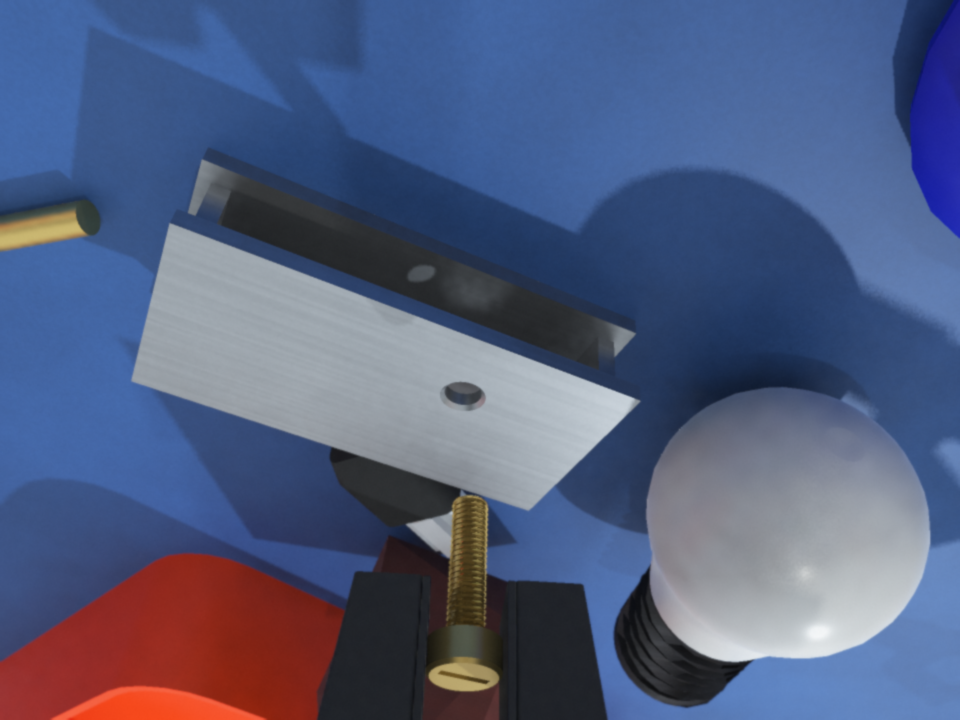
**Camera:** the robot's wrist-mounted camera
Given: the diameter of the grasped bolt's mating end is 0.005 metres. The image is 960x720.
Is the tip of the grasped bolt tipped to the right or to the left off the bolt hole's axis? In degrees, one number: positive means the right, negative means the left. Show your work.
Tip at (470, 503)
20 mm back along its center line: (465, 641)
If it were straight, that would be at (456, 641)
The difference has a component of 8.3 px to the right
At about 8.04 px/mm, that's 8.3 / 8.04 = 1.0 mm
Its tail end leans asin(1.0 / 20) = 3° that way, so its tip points to the left
So: -3
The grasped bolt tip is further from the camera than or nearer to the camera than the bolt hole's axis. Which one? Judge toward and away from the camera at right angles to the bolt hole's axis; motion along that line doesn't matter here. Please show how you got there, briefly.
Tip at (470, 503), bolt hole at (462, 396)
Gap along the axis ≈ 18.3 mm
Pushed straight in, it lands at (480, 402)
Its miss has a component of 4.2 px further from the camera
Scale that way ≈ 4.08 px/mm
Offset = 4.2 / 4.08 = 1.0 mm
So: further
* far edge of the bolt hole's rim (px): (461, 408)
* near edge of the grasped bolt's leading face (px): (471, 494)
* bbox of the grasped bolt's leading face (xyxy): [453, 494, 487, 513]
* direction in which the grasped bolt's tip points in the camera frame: [0.03, -0.73, 0.68]
